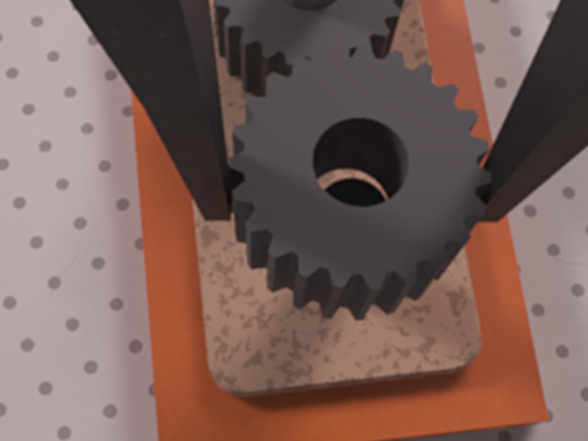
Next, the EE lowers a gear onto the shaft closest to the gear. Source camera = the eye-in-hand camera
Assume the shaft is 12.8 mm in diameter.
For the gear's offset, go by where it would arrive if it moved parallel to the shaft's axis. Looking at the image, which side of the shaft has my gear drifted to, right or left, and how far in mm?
Left, 1 mm
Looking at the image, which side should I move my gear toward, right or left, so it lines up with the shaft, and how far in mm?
Right, 1 mm
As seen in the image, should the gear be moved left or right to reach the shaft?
Right
